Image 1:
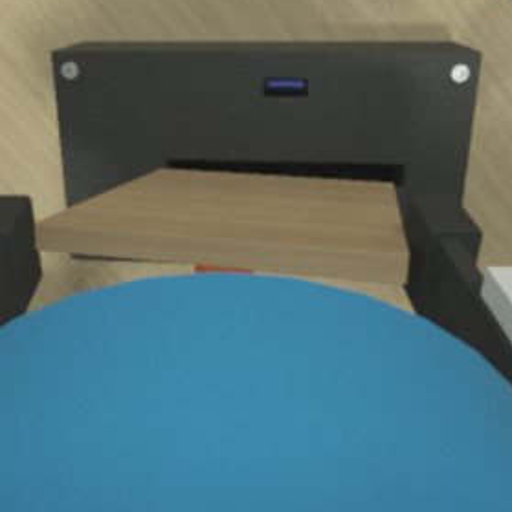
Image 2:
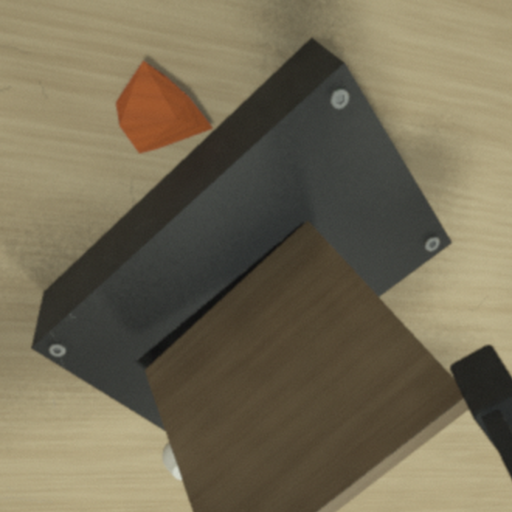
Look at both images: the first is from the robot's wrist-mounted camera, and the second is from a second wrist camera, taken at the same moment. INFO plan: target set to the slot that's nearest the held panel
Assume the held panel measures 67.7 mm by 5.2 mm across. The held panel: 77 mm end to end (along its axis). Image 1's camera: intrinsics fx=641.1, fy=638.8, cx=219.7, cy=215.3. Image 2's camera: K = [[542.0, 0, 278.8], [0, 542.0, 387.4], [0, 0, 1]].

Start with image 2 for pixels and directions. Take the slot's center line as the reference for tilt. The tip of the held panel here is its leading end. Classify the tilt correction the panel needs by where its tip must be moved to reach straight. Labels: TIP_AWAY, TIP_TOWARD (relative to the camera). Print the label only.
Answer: TIP_AWAY

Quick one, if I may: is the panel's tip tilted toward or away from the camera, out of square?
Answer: Toward

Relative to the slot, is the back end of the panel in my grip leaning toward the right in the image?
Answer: Yes

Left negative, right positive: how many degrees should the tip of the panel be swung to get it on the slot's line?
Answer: 10°

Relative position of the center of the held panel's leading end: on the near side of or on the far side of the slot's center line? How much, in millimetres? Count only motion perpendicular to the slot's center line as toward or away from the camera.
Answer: near side, 3.1 mm

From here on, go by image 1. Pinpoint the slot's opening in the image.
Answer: (283, 174)

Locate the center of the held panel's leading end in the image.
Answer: (271, 184)

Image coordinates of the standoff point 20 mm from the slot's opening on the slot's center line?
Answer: (282, 195)

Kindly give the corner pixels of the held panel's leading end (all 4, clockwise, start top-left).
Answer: (160, 168), (392, 183), (391, 201), (160, 185)

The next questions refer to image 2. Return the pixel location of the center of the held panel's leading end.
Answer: (228, 302)

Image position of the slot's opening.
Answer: (222, 304)

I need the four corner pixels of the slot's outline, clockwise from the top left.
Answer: (136, 361), (302, 224), (315, 240), (152, 372)

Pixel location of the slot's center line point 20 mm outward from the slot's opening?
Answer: (230, 341)

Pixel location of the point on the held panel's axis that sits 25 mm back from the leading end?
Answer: (256, 352)

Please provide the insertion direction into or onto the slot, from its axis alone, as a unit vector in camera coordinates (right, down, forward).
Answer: [-0.20, -0.66, 0.73]

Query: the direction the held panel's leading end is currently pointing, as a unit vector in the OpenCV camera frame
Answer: [-0.38, -0.65, 0.66]

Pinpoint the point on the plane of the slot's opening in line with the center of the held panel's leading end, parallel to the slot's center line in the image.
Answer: (226, 294)

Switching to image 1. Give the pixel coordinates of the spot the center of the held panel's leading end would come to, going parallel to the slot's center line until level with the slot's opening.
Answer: (272, 179)
